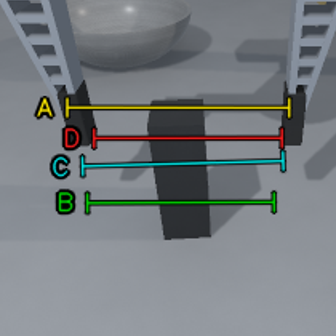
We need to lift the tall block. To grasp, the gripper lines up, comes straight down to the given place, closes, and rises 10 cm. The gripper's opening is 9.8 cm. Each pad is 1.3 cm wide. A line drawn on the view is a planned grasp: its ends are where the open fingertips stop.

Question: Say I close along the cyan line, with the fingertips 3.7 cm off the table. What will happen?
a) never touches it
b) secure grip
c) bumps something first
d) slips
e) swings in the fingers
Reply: b
